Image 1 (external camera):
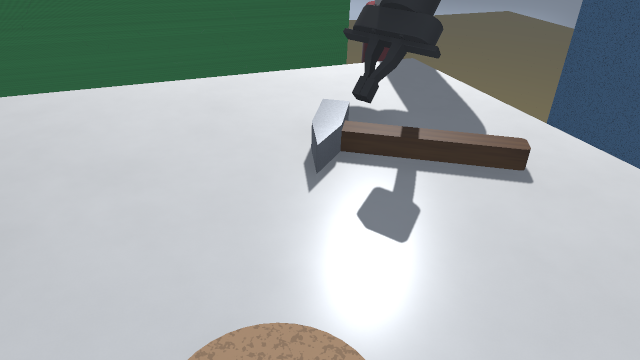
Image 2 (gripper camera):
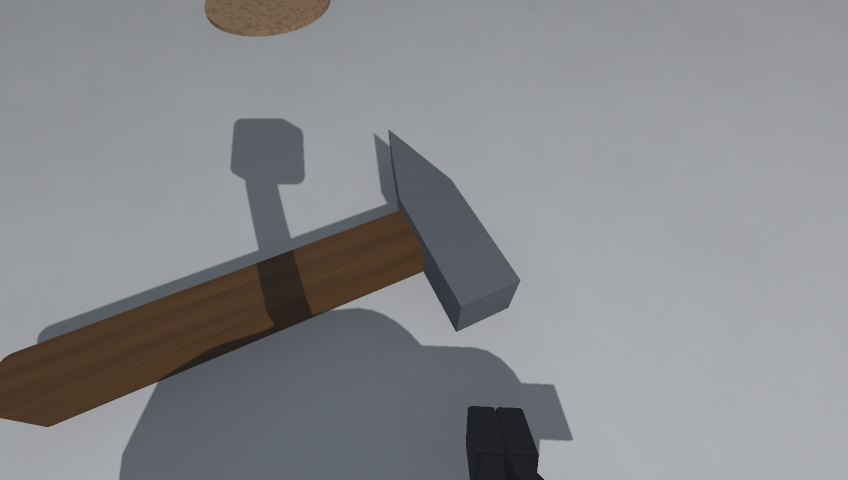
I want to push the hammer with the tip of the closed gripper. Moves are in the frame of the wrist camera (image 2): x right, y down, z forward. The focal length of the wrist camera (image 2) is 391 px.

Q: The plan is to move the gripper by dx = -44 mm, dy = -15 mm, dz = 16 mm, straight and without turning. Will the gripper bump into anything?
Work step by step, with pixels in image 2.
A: Path of the gripper's tip: (493, 426) to (372, 368)
Height above the table: 16 mm to 11 mm
Nothing is in the way.
Answer: No.

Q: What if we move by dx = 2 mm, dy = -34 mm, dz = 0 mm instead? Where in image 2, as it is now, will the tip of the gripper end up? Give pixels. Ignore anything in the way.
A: (500, 328)
